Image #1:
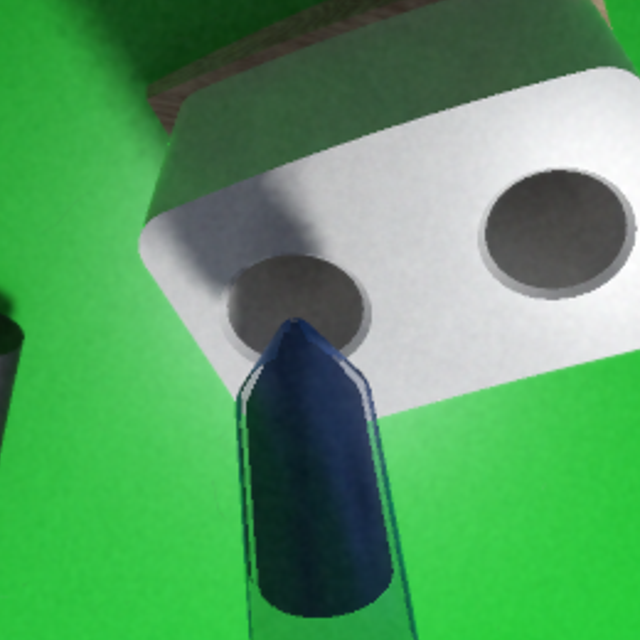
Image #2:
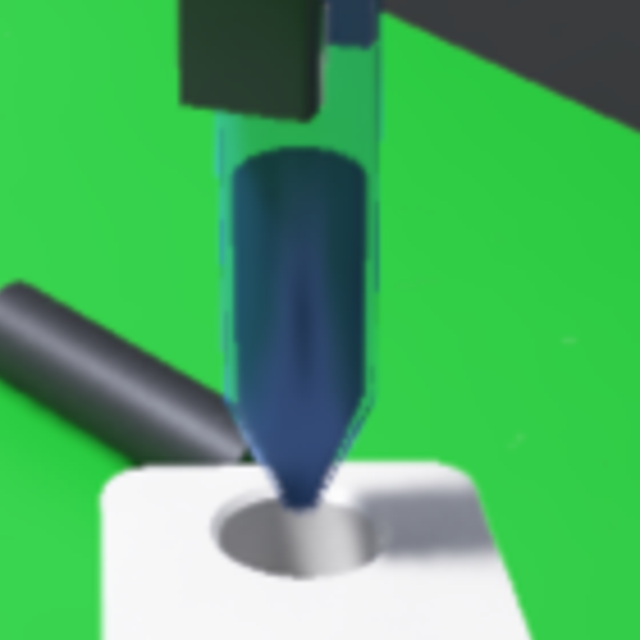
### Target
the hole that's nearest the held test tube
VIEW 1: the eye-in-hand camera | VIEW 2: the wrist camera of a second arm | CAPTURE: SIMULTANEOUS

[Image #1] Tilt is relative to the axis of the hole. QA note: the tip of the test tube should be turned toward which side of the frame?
Right
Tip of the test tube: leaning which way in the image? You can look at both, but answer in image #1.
Left
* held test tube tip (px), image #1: (294, 330)
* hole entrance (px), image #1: (295, 315)
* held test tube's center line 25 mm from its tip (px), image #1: (306, 425)
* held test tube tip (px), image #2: (300, 504)
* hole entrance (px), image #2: (299, 529)
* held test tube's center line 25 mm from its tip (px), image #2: (300, 365)
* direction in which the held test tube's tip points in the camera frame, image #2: [0.02, 0.87, 0.50]
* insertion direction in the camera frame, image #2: [-0.02, 0.91, 0.40]
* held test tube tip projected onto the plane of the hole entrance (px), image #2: (299, 530)
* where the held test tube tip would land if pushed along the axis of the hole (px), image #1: (295, 315)
